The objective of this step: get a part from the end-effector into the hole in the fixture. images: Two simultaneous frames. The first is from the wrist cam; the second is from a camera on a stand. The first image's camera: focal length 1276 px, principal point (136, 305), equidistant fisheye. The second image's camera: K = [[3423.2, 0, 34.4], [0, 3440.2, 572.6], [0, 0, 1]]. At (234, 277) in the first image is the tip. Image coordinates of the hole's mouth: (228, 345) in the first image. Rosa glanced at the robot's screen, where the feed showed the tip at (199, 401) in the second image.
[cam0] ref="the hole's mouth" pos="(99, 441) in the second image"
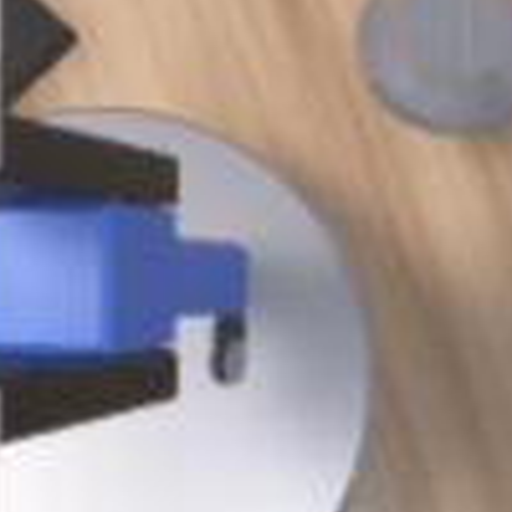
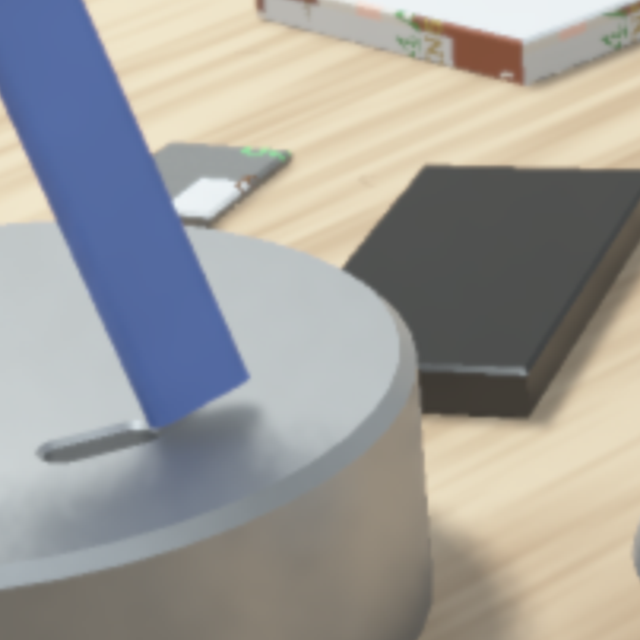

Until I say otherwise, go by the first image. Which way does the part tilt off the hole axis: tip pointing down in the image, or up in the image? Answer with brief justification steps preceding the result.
Tip at (234, 277)
50 mm back along its center line: (116, 277)
If it were straight, that would be at (208, 179)
The difference has a component of 88.2 px down in the image
At about 7.83 px/mm, that's 88.2 / 7.83 = 11.3 mm
Its upper end leans asin(11.3 / 50) = 13° that way, so its tip points up in the image
Answer: Up

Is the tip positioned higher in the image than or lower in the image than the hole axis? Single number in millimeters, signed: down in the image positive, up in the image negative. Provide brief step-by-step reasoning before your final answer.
Tip at (234, 277), hole at (228, 345)
Gap along the axis ≈ 1.7 mm
Pushed straight in, it lands at (235, 280)
Its miss has a component of 65.8 px up in the image
Scale that way ≈ 6.09 px/mm
Offset = 65.8 / 6.09 = 10.8 mm
Answer: -10.8

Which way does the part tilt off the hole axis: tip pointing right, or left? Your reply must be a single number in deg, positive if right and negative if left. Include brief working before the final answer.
Tip at (234, 277)
50 mm back along its center line: (116, 277)
If it were straight, that would be at (208, 179)
The difference has a component of 94.9 px left
At about 8.1 px/mm, that's 94.9 / 8.1 = 11.7 mm
Its upper end leans asin(11.7 / 50) = 14° that way, so its tip points right
Answer: 14
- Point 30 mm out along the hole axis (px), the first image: (213, 305)
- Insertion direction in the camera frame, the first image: [0.14, 0.22, 0.97]
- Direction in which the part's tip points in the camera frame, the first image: [0.36, -0.02, 0.93]
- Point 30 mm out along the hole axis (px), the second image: (65, 156)
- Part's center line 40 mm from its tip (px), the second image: (36, 37)
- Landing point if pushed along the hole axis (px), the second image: (201, 417)
